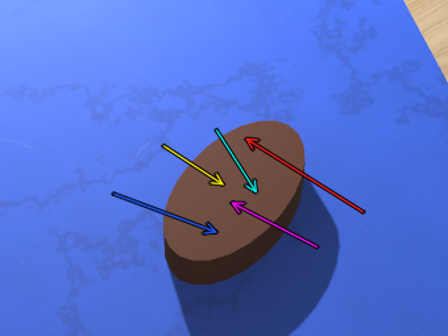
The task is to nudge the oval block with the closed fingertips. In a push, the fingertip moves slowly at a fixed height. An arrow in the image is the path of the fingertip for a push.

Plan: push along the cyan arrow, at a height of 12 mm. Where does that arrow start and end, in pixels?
From (216, 129) to (255, 191)

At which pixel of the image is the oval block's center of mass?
(235, 200)

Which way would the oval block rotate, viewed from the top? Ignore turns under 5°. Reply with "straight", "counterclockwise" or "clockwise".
clockwise
